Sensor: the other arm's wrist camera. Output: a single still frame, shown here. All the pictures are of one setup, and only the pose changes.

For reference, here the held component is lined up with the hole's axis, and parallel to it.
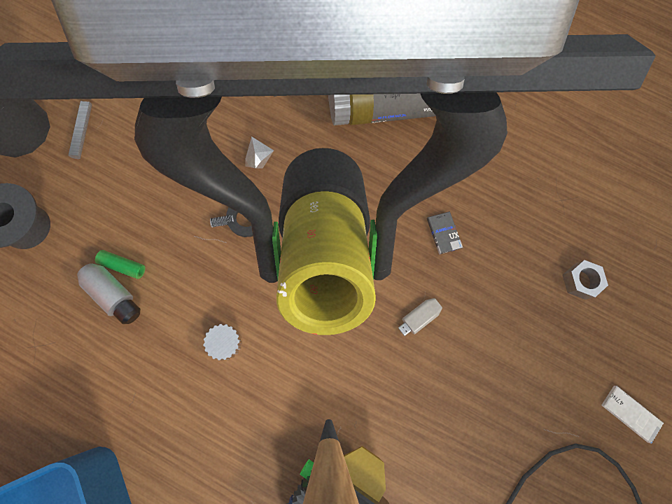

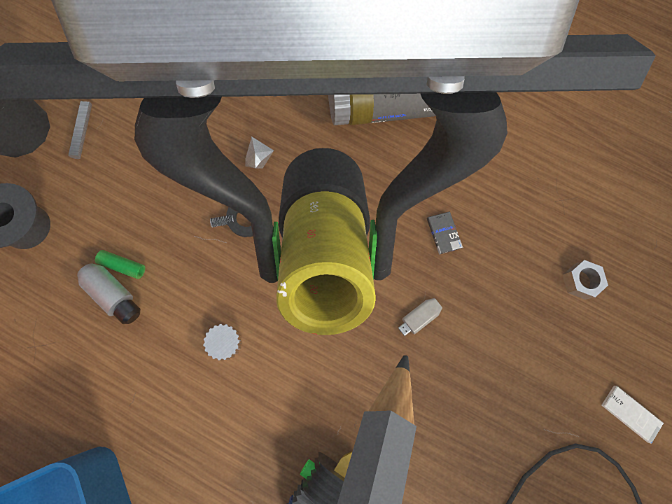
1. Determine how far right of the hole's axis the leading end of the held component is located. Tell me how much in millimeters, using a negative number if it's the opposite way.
14.4
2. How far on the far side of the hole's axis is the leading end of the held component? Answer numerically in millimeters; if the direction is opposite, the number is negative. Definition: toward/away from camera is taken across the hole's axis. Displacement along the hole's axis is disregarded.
7.8

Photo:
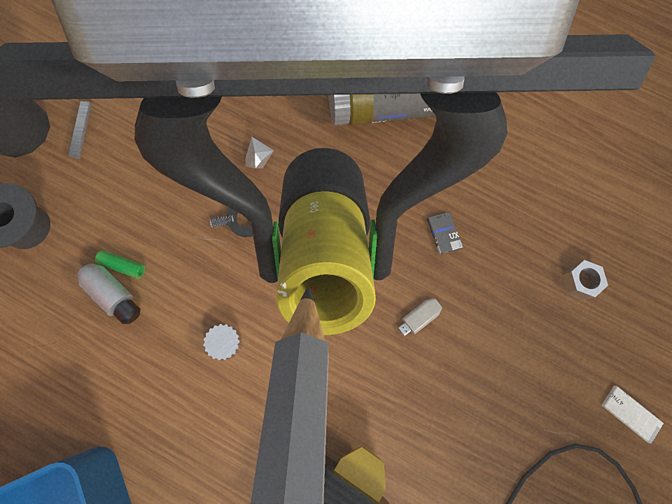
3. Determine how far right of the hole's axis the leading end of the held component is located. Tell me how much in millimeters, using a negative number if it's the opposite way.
-3.6
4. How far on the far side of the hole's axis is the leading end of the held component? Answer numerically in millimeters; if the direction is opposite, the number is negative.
-3.4

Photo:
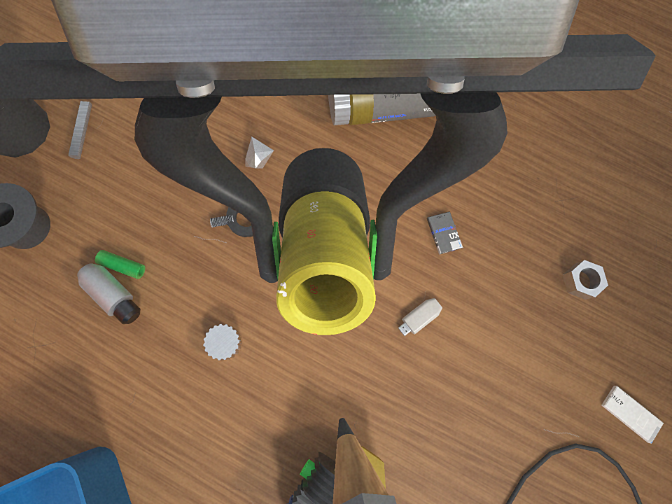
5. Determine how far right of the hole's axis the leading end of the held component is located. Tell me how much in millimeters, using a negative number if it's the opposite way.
2.1
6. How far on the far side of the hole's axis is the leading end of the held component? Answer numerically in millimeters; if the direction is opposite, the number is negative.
4.2

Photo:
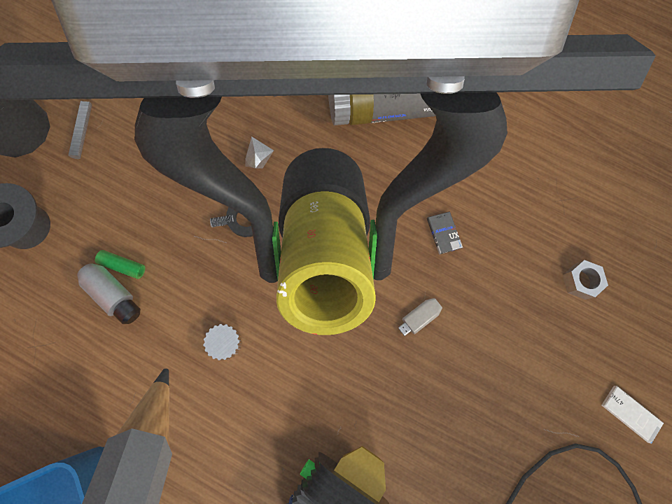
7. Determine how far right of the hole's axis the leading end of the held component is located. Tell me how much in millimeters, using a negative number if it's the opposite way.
-28.2
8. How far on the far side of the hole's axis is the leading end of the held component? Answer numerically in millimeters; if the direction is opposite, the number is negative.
11.8

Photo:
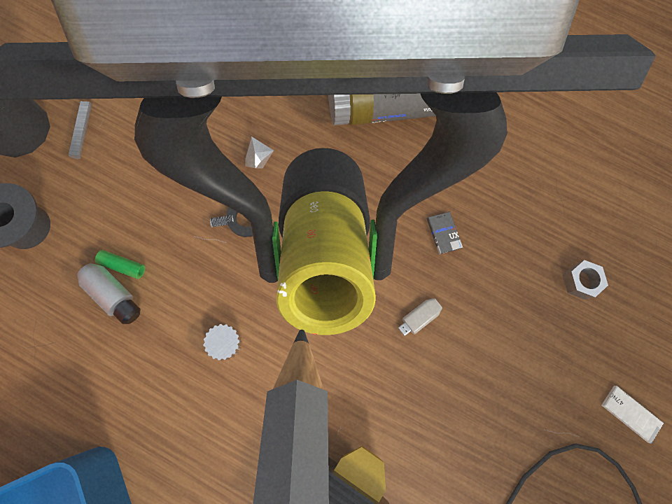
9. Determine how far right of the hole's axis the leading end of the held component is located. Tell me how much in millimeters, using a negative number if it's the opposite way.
-4.5
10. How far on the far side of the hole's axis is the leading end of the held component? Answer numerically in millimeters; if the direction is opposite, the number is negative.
-3.3

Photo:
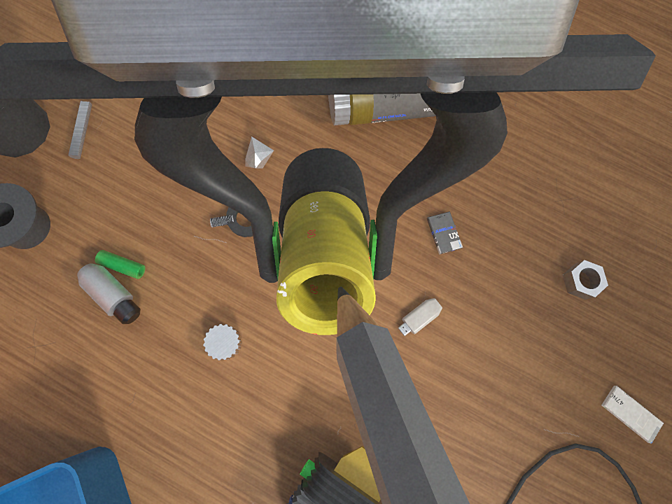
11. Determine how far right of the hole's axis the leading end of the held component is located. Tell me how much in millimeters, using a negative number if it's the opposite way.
3.0
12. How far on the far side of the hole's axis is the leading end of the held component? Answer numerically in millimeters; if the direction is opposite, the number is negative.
-3.7

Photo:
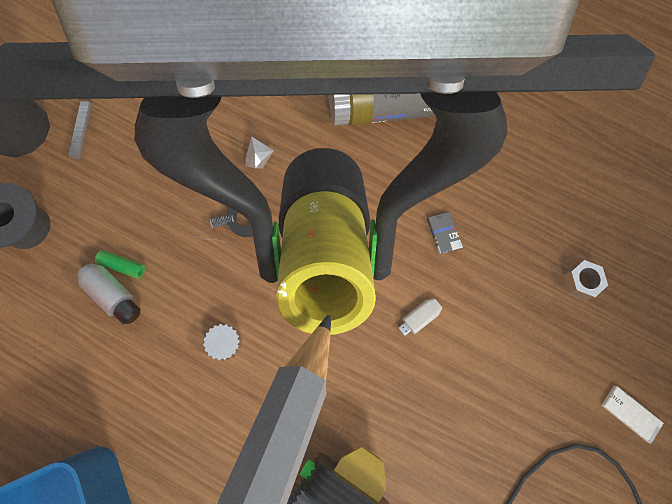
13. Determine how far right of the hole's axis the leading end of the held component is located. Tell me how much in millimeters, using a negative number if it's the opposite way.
0.6
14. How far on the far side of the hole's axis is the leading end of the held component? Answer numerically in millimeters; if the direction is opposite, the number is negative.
3.7
